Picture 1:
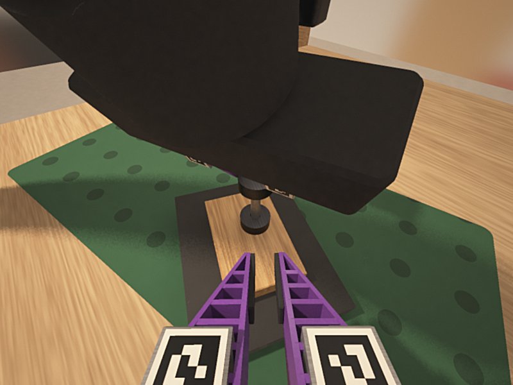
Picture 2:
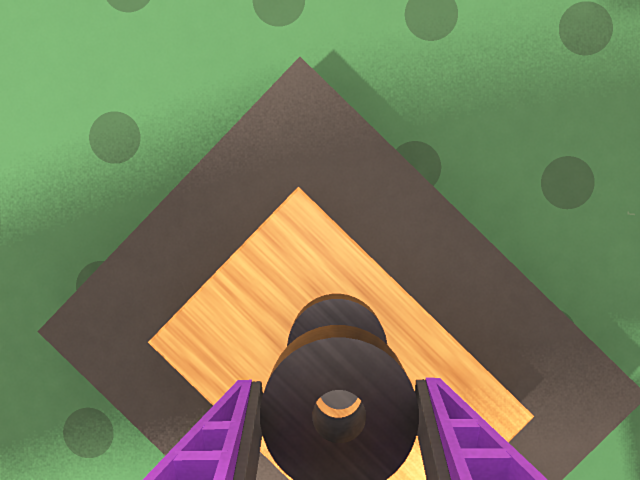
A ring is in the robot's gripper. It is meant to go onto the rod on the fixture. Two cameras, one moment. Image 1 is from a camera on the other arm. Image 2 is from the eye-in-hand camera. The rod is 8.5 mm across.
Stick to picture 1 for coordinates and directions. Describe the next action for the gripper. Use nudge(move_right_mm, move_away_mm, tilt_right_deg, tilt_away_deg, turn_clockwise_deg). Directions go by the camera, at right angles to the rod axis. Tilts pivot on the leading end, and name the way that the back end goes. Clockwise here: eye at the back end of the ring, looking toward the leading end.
nudge(0.1, -0.3, 0, 0, 0)

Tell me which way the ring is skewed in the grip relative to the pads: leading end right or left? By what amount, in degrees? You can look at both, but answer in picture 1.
Can't tell exactly from this view: probably between 10° left and 26° right. I'd look again from closer, or from another side.
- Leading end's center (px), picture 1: (256, 186)
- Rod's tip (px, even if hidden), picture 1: (256, 190)
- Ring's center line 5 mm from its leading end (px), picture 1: (256, 182)
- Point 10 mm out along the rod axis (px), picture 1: (256, 181)
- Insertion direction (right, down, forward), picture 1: [-0.03, 0.67, 0.75]
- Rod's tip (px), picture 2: (339, 389)
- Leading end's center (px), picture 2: (338, 394)
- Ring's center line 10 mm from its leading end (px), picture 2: (339, 413)
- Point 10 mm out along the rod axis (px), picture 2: (340, 407)
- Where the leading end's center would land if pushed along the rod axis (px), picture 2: (337, 388)
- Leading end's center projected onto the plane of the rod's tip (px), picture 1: (255, 189)
